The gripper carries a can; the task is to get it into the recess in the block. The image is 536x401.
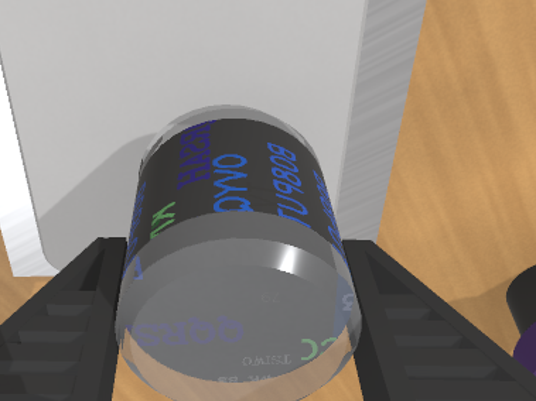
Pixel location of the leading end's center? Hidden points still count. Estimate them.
x=229, y=187

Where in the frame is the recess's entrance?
x=224, y=185

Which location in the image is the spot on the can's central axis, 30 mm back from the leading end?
x=236, y=316

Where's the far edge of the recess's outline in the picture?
x=227, y=252

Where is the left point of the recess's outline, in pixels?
x=139, y=189

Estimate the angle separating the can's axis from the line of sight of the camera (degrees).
32.2°

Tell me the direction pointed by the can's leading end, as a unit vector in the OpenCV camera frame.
[0.02, -0.63, 0.77]

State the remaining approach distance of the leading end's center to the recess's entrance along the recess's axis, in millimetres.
8.0 mm

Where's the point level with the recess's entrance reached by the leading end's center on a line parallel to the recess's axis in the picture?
x=228, y=162

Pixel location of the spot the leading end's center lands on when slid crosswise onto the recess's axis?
x=225, y=210

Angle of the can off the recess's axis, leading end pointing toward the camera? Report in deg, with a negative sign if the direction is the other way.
0.0

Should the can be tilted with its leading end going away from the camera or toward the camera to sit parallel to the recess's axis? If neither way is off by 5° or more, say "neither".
neither

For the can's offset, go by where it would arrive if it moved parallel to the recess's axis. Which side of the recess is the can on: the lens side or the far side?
the lens side

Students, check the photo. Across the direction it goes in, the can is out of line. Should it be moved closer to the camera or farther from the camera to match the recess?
Farther

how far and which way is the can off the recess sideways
0.9 mm right

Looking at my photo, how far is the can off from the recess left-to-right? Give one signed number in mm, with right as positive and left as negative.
+0.9 mm

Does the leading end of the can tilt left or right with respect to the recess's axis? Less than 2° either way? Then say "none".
none

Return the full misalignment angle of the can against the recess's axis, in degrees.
0.0°
